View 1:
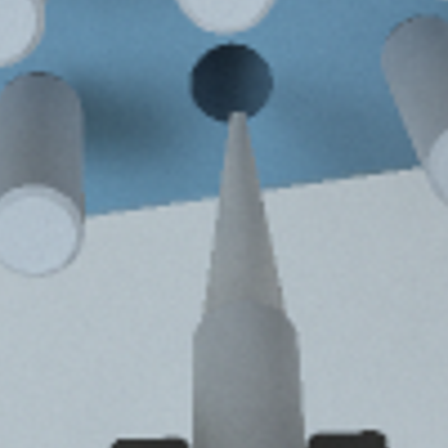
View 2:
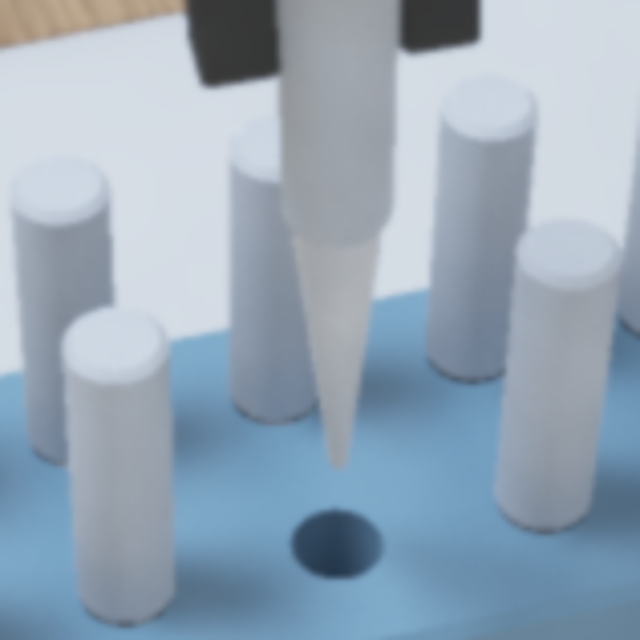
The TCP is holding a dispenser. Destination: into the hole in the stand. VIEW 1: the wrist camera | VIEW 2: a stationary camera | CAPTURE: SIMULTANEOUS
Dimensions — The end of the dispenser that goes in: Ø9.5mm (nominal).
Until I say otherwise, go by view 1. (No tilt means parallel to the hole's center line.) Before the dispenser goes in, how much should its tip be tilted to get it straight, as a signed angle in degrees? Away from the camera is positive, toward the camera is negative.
+9°
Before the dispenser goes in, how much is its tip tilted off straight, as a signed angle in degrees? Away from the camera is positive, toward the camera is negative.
-9°
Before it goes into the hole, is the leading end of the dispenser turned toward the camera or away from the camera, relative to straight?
toward
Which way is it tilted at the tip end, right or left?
right
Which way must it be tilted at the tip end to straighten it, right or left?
left
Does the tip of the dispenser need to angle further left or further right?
Further left
